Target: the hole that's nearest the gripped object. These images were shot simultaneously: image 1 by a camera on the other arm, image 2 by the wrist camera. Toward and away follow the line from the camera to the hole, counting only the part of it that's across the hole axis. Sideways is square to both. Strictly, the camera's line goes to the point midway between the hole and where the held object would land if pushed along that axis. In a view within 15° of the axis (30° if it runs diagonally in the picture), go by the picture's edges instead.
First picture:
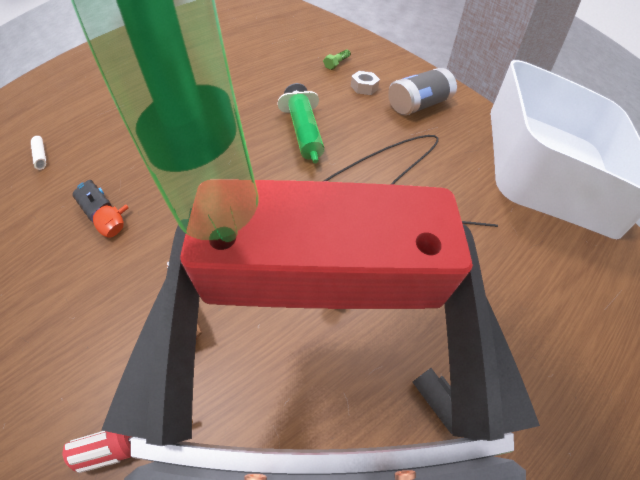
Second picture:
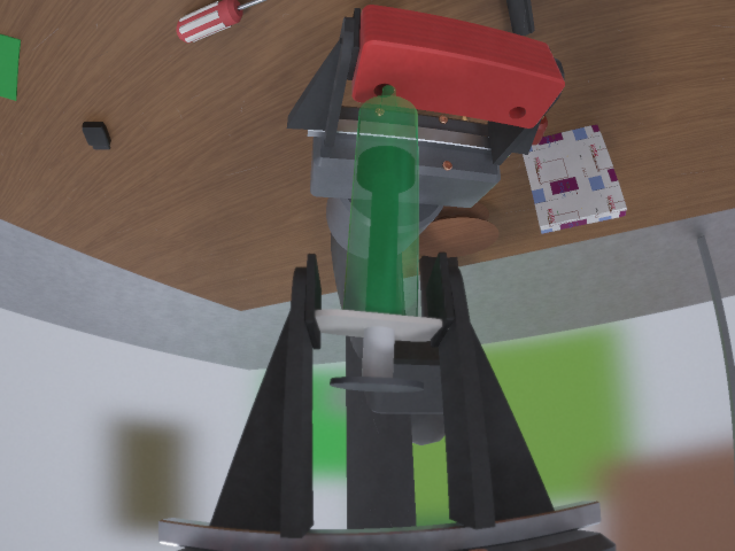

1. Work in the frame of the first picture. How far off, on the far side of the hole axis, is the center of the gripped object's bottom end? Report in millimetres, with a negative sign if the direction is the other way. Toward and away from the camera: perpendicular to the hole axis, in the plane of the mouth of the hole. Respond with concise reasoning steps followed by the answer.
The first picture: tip at (228, 234), hole at (222, 238)
The second picture: tip at (389, 89), hole at (384, 90)
Let g be the gap along the axis, d the offset away from the first picture's camera, and s the offset to the right in the first picture
s ≈ 1.8 mm
In the first picture it looks 0.4 mm out along the axis: 0.59 g + 0.81 d - 0.01 s = 0.4
In the second picture it looks -0.2 mm out along the axis: 0.7 g - 0.71 d - 0.08 s = -0.2
Solving: g = 0.3 mm, d = 0.3 mm
Final answer: 0.3
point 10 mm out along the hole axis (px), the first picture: (215, 213)
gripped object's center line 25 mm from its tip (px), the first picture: (200, 164)
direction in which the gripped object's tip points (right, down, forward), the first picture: [0.03, 0.54, 0.84]
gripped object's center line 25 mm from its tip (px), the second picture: (387, 144)
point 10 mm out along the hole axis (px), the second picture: (385, 110)
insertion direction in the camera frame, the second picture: [-0.03, -0.93, 0.35]
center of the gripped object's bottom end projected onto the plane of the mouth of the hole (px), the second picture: (389, 89)
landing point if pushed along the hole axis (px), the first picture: (229, 235)
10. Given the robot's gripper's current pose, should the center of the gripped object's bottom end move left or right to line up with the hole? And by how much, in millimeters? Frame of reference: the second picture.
1.8 mm left
